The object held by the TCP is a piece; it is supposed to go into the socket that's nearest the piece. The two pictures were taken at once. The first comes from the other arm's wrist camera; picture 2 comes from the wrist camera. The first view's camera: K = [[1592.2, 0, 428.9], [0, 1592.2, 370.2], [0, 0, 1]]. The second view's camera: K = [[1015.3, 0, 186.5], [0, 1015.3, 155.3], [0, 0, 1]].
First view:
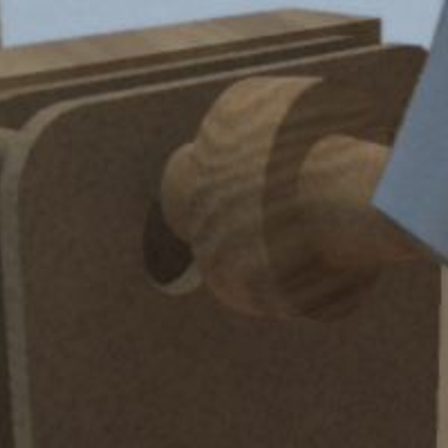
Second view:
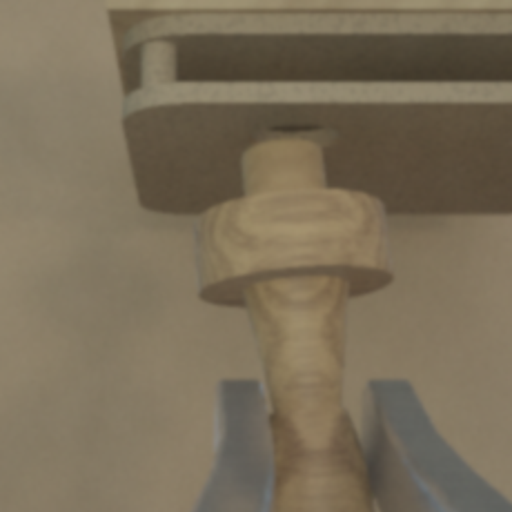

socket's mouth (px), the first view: x=183, y=236
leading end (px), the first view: x=190, y=192
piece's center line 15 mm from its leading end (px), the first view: x=295, y=199
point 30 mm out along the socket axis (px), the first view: x=383, y=279
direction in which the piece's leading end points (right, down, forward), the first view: [-0.87, -0.10, 0.49]
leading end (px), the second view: x=281, y=152
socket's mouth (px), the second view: x=295, y=138
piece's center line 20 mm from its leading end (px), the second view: x=295, y=286
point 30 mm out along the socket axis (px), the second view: x=301, y=336
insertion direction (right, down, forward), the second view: [0.00, -0.97, 0.25]
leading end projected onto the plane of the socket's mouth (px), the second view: x=280, y=126
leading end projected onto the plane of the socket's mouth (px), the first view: x=165, y=187
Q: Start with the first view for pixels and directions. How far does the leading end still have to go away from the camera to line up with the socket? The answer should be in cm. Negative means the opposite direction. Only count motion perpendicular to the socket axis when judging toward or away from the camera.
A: 0.48
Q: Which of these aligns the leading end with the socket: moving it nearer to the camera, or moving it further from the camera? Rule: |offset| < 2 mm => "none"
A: further
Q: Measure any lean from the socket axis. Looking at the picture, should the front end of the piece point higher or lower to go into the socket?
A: higher
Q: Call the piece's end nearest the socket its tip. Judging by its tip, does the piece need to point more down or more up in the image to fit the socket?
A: up
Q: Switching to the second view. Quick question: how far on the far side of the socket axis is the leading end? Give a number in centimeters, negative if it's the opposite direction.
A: -0.69
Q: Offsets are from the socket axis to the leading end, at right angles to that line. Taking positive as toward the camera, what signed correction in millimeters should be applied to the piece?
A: -6.9 mm
